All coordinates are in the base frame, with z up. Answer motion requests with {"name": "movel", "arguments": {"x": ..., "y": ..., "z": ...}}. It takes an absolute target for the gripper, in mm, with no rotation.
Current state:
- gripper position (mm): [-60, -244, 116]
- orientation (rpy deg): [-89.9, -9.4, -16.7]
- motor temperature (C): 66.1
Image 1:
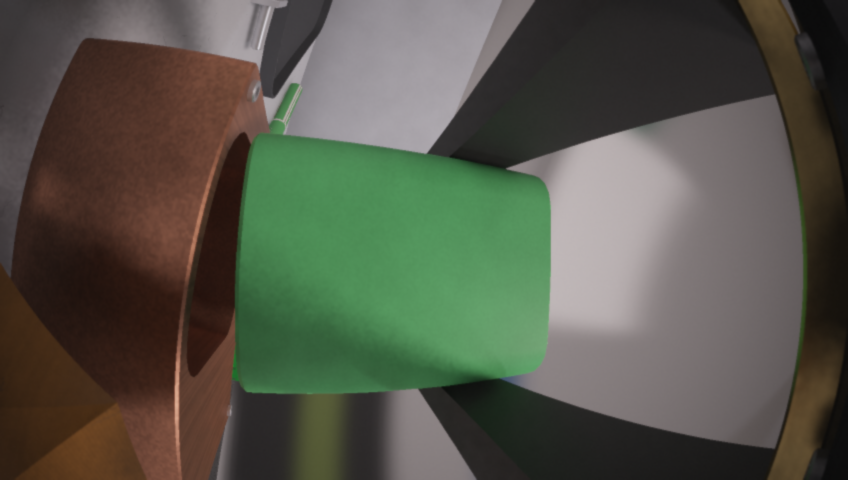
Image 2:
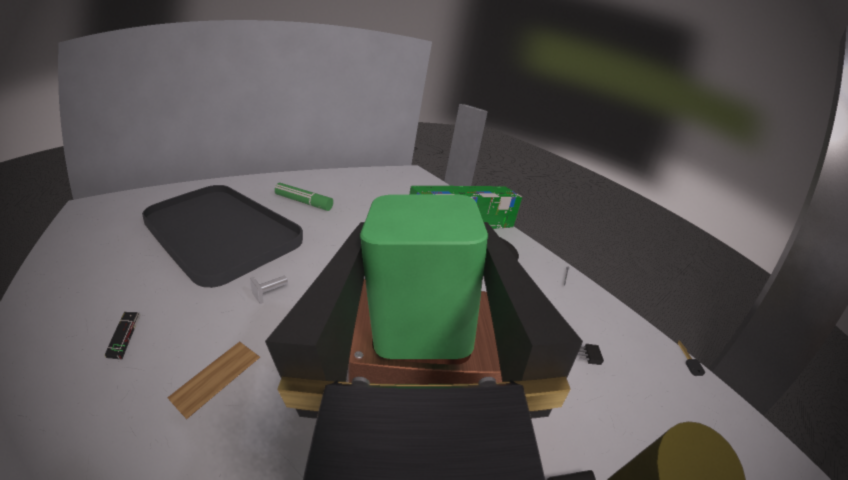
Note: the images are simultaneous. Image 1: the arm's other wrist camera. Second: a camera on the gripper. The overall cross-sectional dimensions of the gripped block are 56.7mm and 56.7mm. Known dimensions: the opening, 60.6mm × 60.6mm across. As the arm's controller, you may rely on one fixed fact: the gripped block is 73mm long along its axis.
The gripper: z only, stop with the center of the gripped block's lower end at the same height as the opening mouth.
{"name": "movel", "arguments": {"x": -60, "y": -244, "z": 107}}
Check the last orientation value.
[-89.9, -9.4, -16.7]
